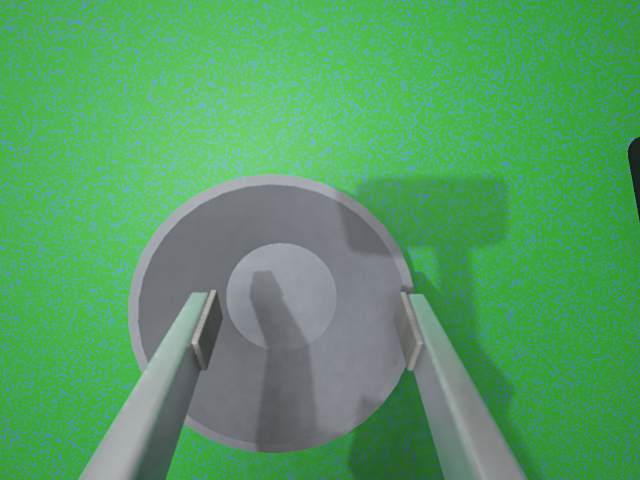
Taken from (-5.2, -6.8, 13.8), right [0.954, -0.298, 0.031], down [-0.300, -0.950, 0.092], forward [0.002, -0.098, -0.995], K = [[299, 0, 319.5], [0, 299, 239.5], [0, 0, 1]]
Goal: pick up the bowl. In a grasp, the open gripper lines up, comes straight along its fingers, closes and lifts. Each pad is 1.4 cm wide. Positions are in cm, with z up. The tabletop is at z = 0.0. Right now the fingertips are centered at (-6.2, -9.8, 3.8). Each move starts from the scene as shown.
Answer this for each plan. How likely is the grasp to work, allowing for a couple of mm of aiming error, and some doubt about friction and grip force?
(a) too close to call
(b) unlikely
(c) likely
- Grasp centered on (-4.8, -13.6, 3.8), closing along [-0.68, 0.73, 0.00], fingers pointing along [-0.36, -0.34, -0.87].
b
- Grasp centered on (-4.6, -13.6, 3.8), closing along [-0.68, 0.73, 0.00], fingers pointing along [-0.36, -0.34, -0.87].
b
